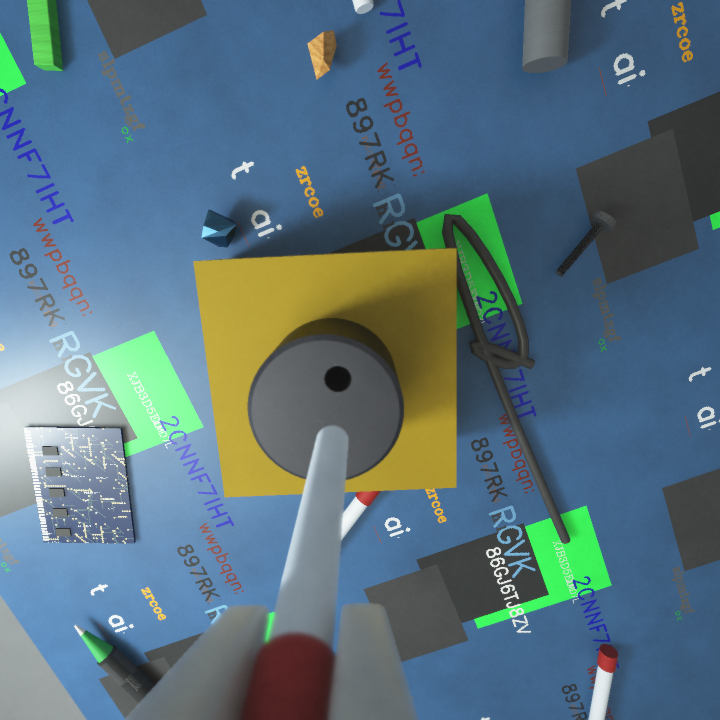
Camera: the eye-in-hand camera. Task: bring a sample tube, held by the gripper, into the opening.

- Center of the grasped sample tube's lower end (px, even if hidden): (332, 439)
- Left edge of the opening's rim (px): (324, 376)
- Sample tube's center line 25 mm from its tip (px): (325, 482)
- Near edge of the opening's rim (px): (340, 366)
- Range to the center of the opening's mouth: 16.4 cm
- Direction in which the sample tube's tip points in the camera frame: [0.00, -0.23, 0.97]
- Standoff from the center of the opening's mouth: 35 mm
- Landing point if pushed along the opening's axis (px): (338, 400)
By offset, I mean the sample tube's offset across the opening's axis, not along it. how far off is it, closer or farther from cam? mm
farther, 8 mm
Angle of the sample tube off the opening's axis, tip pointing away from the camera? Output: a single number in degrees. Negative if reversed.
0
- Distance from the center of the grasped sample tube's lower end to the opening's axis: 8 mm
